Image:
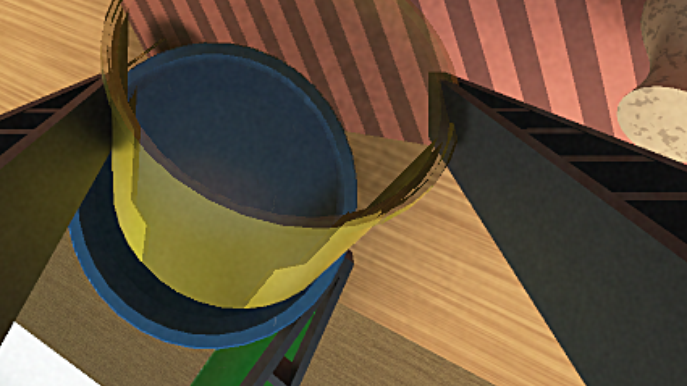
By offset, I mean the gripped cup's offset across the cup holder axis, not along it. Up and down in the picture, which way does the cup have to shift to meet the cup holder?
Down
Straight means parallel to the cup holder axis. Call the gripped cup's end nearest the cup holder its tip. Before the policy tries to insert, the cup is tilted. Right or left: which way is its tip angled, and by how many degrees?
Left, 14 degrees
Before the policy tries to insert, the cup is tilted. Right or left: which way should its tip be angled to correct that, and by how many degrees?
Right, 14 degrees
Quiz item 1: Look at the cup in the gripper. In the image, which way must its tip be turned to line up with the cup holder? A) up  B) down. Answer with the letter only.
A
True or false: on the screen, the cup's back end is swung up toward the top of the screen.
True
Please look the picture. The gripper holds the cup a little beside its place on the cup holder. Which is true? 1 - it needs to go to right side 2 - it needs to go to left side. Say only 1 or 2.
2
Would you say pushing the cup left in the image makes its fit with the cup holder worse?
No
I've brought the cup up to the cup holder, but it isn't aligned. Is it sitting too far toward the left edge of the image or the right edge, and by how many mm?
The right edge, 5.2 mm
